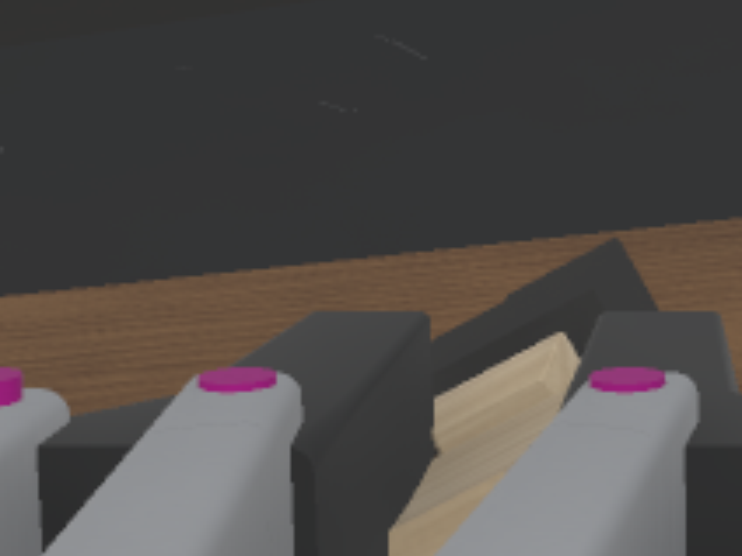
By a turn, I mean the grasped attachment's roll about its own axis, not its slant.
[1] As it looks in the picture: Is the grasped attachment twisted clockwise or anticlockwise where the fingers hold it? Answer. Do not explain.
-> Anticlockwise

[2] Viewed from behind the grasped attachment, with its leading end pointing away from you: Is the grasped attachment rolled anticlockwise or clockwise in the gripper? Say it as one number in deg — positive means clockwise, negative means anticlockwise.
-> -28
